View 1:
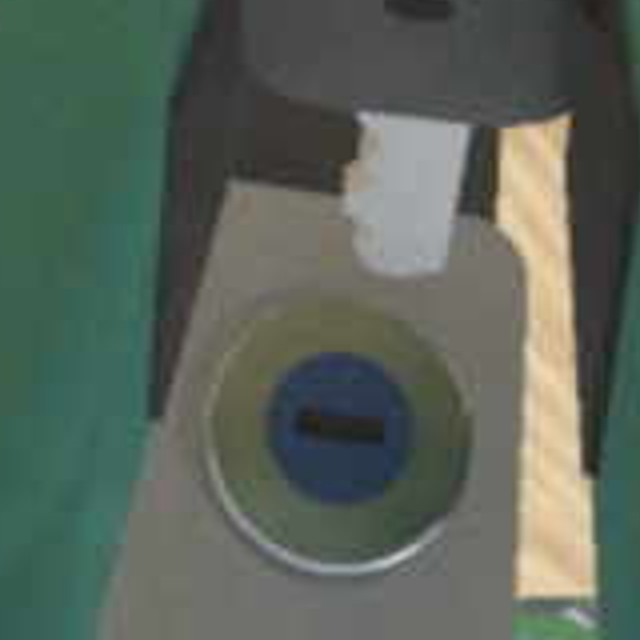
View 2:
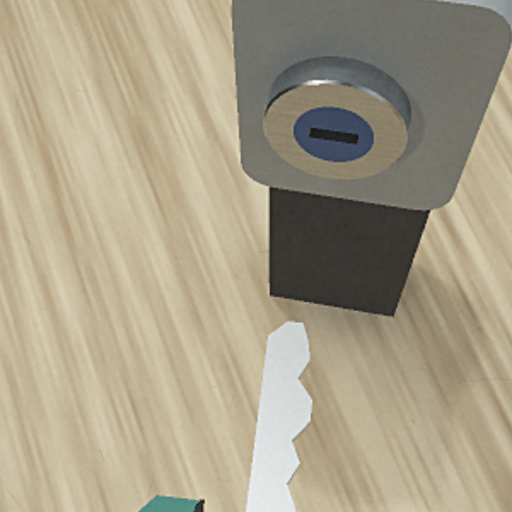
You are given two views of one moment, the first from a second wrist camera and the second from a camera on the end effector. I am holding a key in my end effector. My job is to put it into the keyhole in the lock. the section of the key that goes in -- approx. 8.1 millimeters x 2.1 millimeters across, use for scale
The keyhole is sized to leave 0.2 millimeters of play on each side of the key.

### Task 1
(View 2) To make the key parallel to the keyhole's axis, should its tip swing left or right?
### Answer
Right
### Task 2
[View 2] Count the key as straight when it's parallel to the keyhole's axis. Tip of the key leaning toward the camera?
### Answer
No
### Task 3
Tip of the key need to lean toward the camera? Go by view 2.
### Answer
Yes
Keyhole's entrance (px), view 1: (340, 427)
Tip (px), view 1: (391, 261)
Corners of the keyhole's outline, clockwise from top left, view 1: (296, 406), (386, 419), (384, 447), (293, 434)
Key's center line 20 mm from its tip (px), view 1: (401, 170)
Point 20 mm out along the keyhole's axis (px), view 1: (366, 347)
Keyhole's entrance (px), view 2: (333, 135)
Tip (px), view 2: (294, 325)
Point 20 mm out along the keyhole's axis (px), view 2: (312, 235)
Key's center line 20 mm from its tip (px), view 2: (282, 440)
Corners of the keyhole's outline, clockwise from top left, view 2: (309, 126), (358, 134), (357, 144), (308, 136)
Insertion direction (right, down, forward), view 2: [0.21, -0.94, 0.28]
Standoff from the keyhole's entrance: 36.1 mm
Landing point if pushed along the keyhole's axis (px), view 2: (334, 138)
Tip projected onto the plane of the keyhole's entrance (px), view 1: (339, 418)
